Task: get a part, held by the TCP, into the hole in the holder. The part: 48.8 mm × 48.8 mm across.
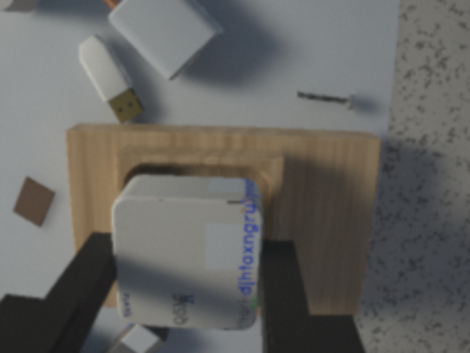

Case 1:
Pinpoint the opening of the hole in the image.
(197, 236)

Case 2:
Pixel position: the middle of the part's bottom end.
(193, 238)

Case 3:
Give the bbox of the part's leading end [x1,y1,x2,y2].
[130, 176, 259, 294]

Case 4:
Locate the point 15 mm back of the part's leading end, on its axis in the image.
(189, 255)

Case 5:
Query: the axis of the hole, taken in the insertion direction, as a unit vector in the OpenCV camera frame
[0.07, -0.27, 0.96]

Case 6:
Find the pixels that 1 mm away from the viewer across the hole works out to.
2.3

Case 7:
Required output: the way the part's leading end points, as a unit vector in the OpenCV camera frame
[0.07, -0.27, 0.96]

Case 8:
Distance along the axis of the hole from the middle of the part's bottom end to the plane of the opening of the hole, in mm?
9.2 mm

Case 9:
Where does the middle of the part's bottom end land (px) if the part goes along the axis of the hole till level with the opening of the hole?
(195, 228)

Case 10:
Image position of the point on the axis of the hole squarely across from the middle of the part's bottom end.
(195, 245)

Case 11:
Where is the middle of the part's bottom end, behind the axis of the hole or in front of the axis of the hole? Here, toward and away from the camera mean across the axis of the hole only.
in front

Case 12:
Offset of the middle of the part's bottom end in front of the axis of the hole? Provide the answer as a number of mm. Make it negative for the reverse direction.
3.0

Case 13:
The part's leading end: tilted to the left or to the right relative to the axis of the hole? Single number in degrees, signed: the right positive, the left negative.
0

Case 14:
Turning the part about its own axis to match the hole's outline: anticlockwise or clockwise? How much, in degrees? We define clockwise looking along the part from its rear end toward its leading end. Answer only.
0 degrees
